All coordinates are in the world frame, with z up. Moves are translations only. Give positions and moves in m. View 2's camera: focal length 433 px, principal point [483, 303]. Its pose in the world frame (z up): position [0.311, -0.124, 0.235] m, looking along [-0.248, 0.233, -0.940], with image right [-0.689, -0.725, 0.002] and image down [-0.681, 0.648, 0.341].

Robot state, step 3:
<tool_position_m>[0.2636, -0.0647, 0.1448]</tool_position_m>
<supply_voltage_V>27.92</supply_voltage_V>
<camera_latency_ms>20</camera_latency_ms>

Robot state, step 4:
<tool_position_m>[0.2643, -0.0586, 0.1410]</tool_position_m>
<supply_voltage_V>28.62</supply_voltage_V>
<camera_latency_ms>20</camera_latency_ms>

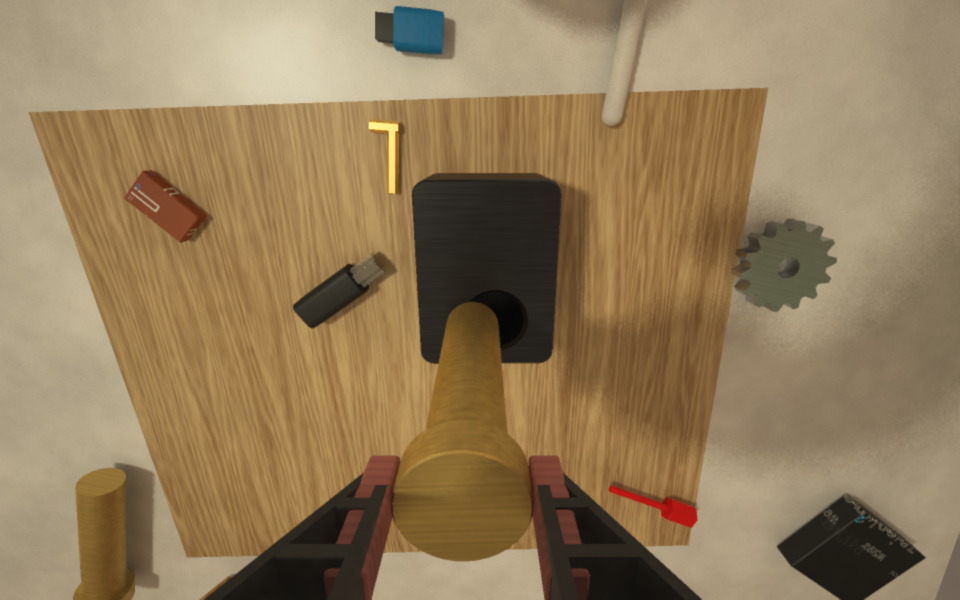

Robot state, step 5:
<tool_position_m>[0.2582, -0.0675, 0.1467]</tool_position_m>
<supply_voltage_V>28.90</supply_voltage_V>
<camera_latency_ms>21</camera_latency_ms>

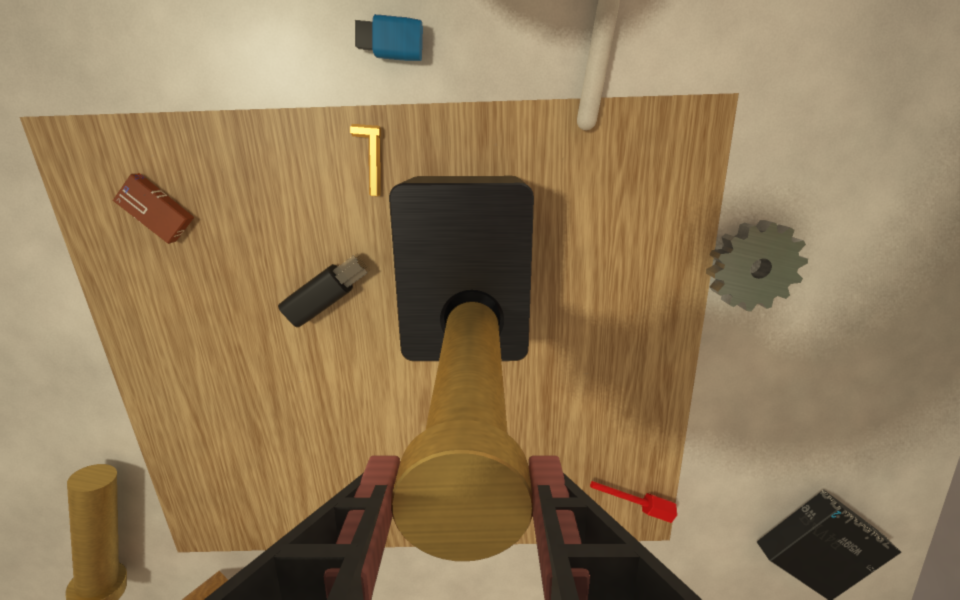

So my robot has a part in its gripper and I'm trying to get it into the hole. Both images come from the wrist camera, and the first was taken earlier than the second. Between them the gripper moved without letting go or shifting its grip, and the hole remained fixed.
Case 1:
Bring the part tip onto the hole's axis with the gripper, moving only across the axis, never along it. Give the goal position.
[0.2585, -0.0674, 0.1467]
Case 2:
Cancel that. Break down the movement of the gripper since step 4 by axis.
[-0.0061, -0.0089, 0.0057]
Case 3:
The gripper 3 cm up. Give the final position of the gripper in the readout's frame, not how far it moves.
[0.2582, -0.0675, 0.1767]
